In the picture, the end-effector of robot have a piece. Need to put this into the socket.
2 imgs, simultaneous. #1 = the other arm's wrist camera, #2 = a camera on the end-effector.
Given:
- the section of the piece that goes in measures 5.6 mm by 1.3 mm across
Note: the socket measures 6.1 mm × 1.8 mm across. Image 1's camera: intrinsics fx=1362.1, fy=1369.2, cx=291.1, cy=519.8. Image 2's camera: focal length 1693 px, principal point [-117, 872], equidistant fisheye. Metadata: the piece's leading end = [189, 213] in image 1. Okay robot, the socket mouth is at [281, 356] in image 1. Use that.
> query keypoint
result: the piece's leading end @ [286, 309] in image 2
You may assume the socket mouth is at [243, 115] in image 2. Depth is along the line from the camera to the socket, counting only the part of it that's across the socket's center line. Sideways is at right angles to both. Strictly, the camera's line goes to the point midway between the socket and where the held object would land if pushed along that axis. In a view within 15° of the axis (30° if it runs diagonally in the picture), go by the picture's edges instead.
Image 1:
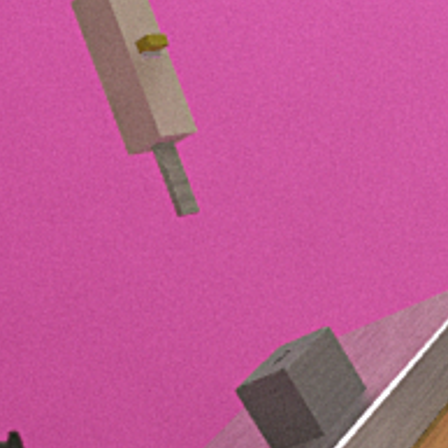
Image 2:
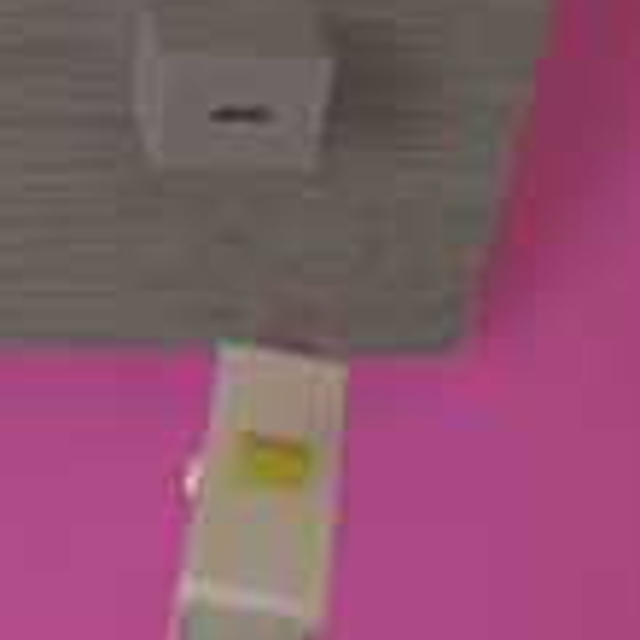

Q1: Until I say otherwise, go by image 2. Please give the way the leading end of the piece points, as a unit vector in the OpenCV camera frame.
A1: [0.24, -0.78, 0.58]
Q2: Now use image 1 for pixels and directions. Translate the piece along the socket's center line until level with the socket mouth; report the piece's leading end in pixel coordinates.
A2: [276, 356]
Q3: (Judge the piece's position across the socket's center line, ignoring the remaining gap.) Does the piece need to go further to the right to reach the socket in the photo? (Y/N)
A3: Y
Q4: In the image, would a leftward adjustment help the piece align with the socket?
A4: No
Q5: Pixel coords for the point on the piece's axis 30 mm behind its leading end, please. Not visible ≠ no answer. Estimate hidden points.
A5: [128, 52]
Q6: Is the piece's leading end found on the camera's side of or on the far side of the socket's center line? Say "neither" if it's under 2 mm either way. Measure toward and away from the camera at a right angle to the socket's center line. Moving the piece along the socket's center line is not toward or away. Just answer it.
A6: far side
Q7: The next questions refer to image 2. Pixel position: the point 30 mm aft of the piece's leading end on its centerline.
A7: [258, 529]
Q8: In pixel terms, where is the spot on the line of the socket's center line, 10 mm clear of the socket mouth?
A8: [263, 166]
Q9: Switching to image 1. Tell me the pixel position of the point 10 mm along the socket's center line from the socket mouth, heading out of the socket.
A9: [253, 310]
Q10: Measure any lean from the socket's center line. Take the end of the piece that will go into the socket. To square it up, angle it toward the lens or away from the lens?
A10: Away from the lens
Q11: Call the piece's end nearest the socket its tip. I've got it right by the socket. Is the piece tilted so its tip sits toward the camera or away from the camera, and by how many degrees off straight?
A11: Tip toward the camera, 11°
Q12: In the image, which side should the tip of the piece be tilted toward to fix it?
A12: Right
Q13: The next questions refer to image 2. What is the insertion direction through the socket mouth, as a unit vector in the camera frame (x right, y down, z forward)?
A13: [-0.03, -0.82, 0.57]
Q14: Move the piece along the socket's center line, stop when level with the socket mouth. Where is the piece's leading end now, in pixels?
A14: [224, 134]
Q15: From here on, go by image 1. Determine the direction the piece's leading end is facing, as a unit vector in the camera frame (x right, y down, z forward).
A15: [0.35, 0.93, 0.10]
